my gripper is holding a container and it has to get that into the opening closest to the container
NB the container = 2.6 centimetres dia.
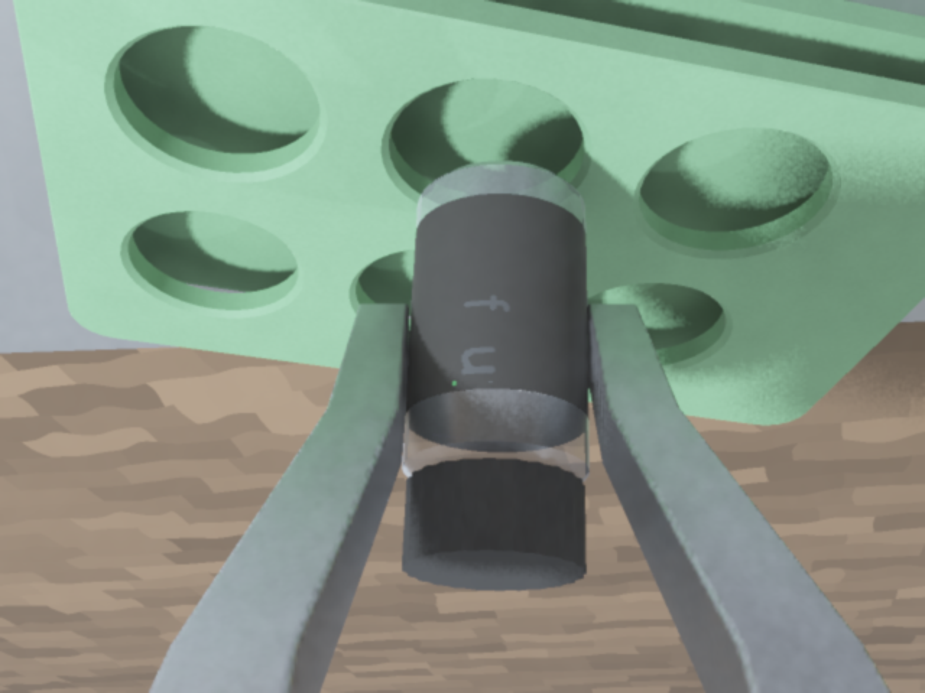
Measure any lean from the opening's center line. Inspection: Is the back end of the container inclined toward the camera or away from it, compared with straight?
The back end is inclined 7.7° away from the camera.
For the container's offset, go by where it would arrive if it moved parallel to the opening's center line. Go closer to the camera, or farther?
Closer.
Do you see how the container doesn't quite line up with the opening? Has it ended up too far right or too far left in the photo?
It's ended up too far right.
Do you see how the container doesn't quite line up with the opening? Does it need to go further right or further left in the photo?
It needs to go further left.
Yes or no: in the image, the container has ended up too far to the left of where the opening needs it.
No
